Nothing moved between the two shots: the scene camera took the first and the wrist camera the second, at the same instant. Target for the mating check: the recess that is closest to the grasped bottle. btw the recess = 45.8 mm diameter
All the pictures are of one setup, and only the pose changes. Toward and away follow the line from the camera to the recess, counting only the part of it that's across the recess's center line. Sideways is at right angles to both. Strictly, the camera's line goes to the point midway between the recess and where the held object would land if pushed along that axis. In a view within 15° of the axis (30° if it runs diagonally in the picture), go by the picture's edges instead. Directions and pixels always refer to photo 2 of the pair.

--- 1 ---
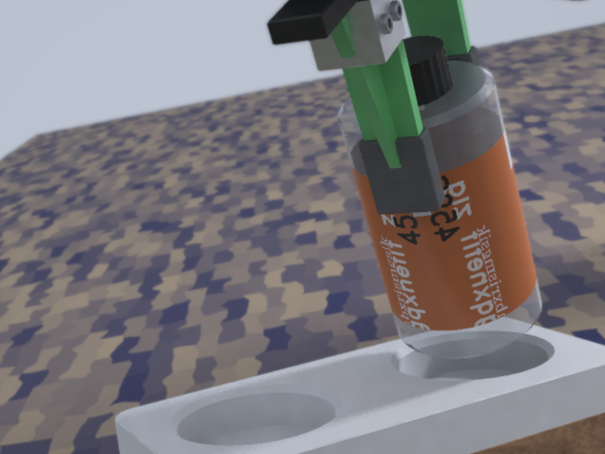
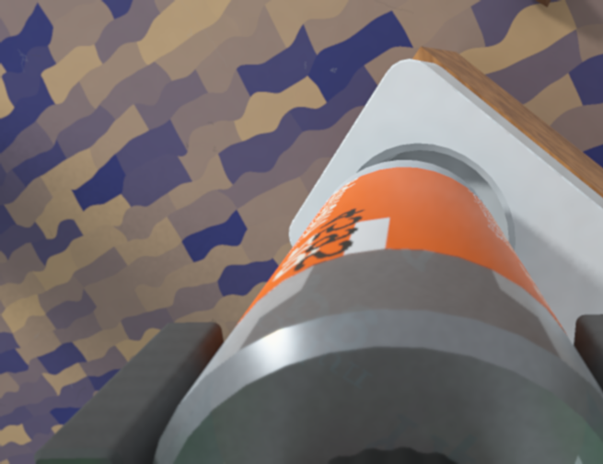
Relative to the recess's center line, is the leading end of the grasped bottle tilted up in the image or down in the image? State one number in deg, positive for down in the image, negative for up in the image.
-1
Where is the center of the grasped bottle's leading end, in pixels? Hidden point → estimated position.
(405, 248)
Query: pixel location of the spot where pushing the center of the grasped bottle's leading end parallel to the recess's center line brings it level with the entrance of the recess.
(419, 235)

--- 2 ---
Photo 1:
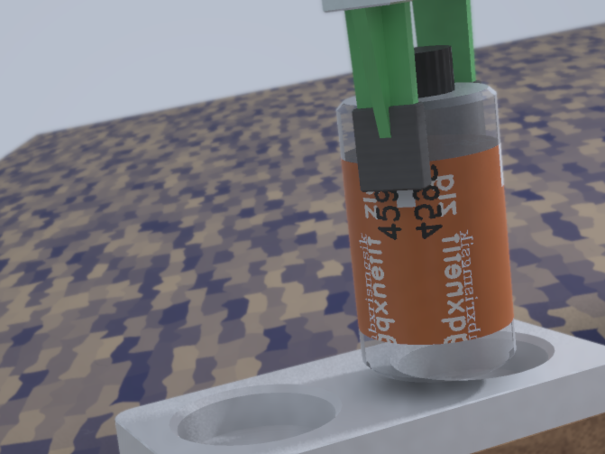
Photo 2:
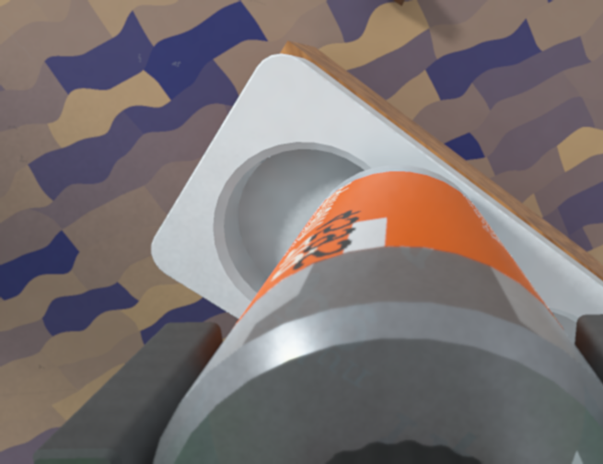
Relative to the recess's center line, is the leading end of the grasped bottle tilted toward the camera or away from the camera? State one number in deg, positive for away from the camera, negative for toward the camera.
+2
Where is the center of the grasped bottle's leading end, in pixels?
(397, 252)
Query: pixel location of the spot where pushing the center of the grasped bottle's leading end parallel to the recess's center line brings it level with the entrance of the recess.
(398, 244)

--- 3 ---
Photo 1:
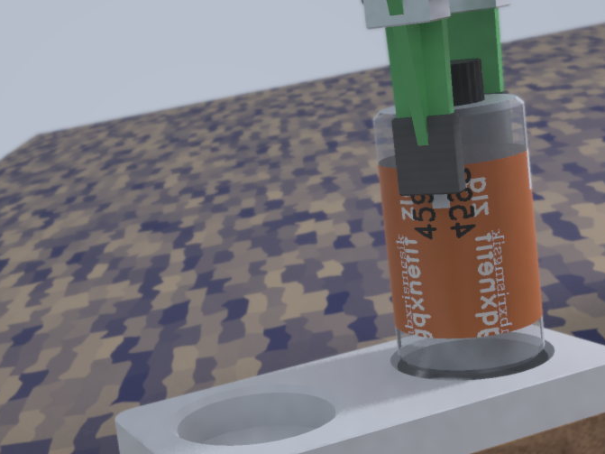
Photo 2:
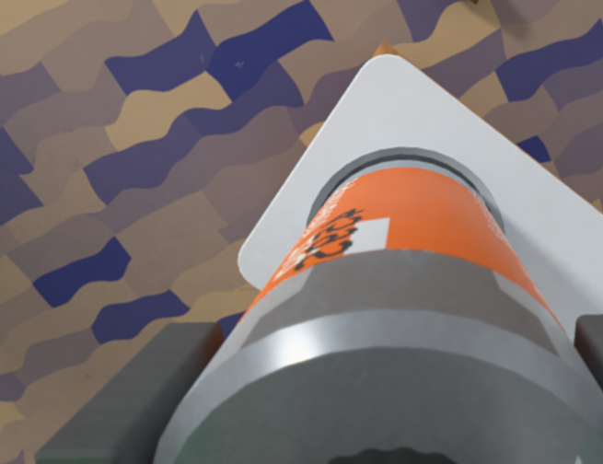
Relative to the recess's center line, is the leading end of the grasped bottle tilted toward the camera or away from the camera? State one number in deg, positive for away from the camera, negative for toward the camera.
0
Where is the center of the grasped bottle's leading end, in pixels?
(405, 248)
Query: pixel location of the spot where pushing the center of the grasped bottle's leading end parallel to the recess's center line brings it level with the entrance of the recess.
(405, 248)

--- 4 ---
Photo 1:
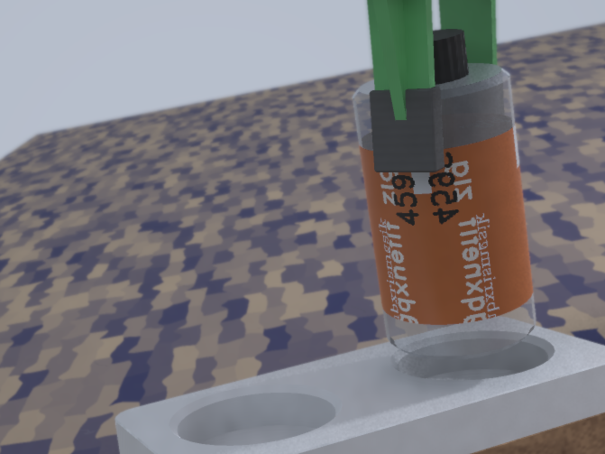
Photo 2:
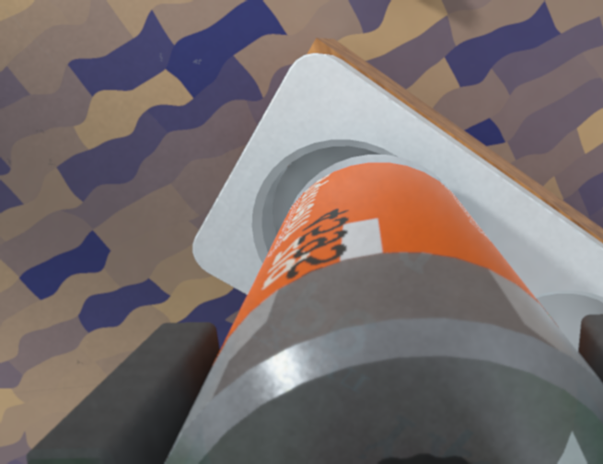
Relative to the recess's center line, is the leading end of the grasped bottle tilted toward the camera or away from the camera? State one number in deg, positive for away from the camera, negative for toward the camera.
+3
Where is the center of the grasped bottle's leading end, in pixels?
(376, 243)
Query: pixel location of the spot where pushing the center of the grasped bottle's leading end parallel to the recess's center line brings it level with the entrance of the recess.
(379, 229)

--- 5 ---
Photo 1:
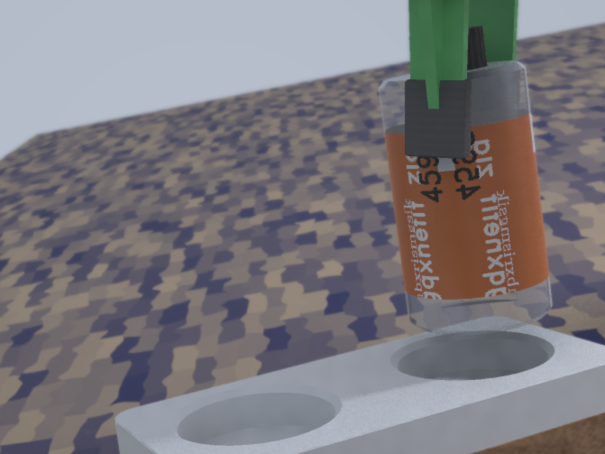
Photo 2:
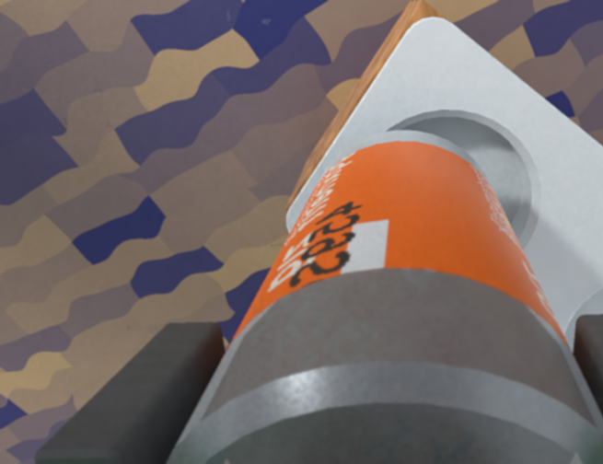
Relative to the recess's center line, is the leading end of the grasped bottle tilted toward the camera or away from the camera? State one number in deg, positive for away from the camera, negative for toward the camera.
-2
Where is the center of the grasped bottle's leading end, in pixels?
(404, 219)
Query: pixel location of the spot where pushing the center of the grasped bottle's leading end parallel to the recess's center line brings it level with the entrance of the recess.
(404, 206)
